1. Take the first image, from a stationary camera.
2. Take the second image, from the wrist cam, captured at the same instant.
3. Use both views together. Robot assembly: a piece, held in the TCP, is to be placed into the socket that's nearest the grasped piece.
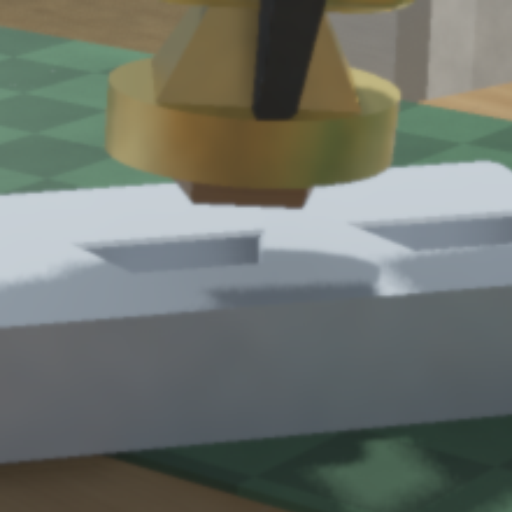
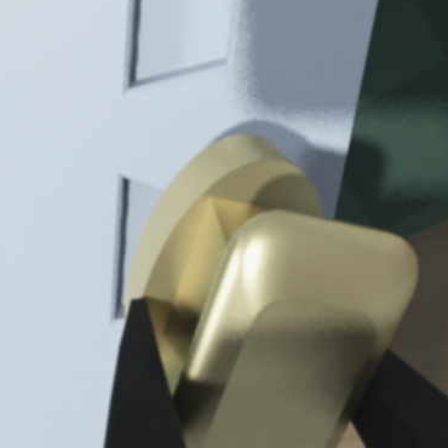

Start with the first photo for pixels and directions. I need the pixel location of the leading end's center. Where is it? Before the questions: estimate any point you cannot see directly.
(244, 188)
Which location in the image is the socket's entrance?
(183, 251)
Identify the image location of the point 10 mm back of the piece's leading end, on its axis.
(249, 143)
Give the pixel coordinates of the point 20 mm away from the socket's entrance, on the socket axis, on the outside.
(183, 156)
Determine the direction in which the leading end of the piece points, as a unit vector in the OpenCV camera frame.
[-0.07, 0.79, 0.61]
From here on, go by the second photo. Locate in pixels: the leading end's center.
(199, 250)
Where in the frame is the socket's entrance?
(160, 257)
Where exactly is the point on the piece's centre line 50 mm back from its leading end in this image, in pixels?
(275, 411)
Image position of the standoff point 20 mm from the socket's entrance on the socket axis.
(157, 302)
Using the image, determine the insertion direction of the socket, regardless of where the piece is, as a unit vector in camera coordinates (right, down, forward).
[0.15, -0.39, 0.91]
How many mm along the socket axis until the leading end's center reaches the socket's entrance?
14.6 mm
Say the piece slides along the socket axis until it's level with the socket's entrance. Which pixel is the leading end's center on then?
(198, 220)
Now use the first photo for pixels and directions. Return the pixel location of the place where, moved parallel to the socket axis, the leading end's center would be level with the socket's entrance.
(243, 259)
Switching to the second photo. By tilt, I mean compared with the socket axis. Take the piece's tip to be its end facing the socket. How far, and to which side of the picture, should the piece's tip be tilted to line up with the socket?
11° to the right
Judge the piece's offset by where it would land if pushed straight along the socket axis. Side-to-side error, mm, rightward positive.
8.6 mm
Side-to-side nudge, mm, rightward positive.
-8.6 mm
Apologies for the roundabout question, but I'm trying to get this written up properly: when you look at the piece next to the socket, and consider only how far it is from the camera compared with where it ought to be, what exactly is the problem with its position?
It's too close to the camera
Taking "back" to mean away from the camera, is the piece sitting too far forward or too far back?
too far forward
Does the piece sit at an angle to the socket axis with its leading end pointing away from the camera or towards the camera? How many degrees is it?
0 deg
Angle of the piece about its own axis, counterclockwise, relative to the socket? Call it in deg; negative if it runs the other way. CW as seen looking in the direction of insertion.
-12
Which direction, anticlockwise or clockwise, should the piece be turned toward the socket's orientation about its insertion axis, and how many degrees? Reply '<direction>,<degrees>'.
anticlockwise,12
